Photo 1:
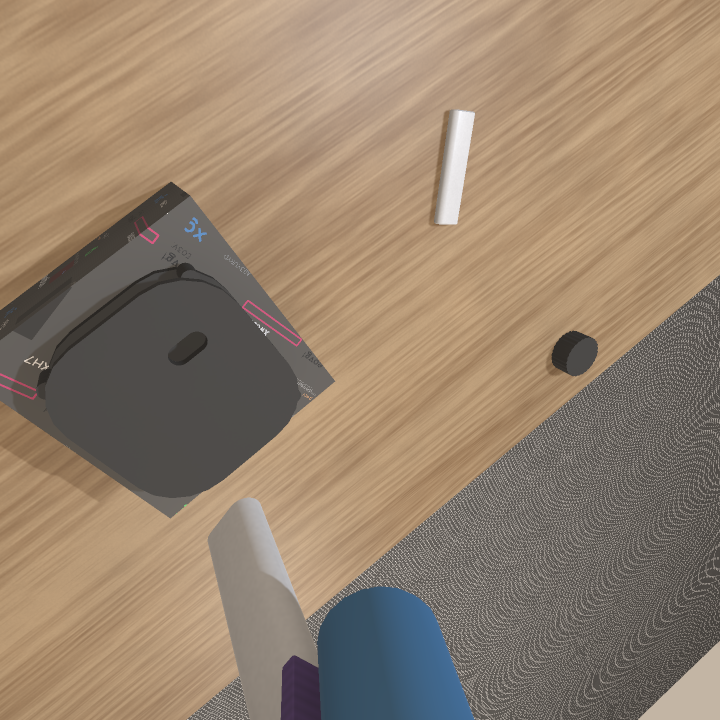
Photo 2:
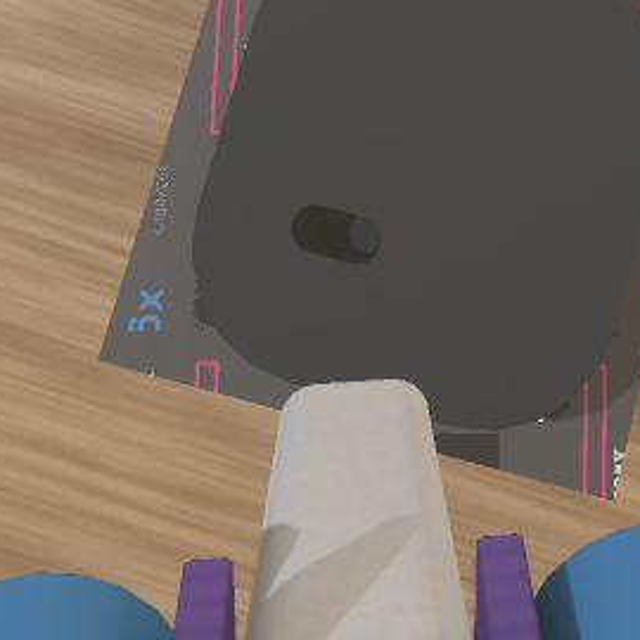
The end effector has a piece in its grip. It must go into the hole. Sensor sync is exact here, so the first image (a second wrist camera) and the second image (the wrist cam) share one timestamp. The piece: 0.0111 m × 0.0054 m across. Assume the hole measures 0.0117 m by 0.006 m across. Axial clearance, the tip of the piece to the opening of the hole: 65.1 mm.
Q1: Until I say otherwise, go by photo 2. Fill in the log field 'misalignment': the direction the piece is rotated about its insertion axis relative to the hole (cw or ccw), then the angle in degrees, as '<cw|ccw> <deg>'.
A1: ccw 17

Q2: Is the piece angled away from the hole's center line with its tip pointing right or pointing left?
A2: left

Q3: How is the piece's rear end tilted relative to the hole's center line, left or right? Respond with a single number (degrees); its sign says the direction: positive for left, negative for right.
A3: -3

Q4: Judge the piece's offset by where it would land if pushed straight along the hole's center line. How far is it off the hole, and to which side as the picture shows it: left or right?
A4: 5.3 mm to the right

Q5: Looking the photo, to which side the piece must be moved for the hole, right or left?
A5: Left

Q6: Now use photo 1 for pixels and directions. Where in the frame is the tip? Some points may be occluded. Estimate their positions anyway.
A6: (233, 521)

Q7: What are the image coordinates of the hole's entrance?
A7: (187, 348)

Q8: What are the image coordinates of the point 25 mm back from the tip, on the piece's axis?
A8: (277, 661)

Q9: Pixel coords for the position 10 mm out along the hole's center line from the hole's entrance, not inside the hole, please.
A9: (194, 363)

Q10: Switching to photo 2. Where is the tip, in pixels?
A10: (354, 418)

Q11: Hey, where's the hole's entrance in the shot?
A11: (336, 234)

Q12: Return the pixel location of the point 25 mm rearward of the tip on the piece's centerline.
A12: (356, 585)

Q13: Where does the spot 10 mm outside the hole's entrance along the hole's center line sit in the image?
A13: (331, 252)

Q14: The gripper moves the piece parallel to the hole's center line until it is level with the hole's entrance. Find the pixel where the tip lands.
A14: (376, 229)

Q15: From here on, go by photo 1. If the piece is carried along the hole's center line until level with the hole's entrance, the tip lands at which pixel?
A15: (178, 364)

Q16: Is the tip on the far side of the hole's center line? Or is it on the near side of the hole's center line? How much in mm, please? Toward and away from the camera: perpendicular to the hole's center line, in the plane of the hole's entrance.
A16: far side, 3.6 mm

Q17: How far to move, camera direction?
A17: 3.6 mm toward the camera.
